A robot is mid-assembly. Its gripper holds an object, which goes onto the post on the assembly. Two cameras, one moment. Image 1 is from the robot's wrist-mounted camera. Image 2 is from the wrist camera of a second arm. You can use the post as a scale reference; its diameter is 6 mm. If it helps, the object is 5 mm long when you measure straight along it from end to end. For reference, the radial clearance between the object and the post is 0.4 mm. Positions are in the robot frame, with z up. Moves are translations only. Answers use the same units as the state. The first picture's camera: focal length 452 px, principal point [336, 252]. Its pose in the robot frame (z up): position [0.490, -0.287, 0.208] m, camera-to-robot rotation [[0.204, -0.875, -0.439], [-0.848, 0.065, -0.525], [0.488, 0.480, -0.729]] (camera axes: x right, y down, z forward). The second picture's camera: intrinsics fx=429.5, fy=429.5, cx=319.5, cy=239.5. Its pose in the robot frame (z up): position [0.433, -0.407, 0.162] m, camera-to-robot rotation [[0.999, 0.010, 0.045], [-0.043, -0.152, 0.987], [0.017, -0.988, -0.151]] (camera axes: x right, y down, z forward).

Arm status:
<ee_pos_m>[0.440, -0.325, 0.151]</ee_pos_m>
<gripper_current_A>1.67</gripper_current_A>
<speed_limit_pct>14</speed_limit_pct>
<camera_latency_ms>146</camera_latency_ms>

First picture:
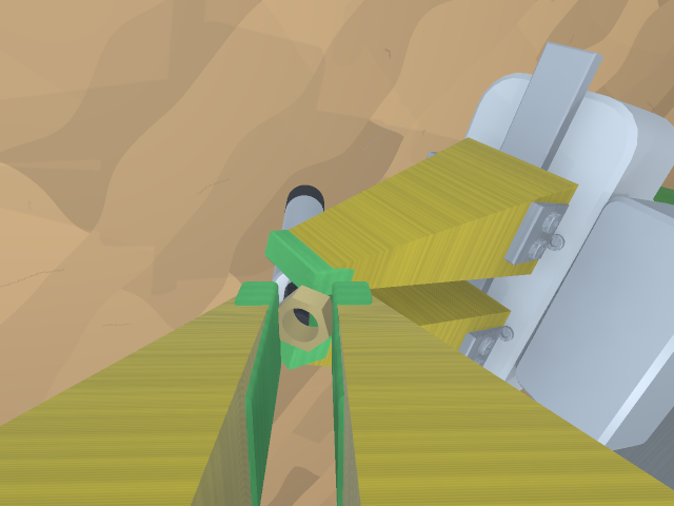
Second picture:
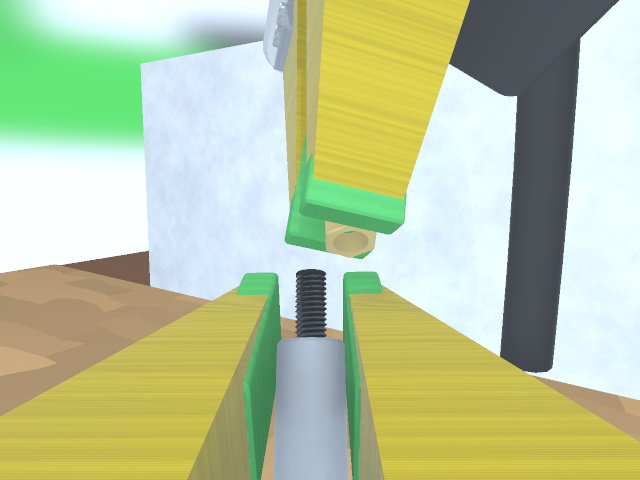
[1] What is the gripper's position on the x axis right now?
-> 0.440 m
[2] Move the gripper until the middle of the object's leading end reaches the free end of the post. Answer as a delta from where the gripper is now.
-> [-0.008, -0.001, -0.006]
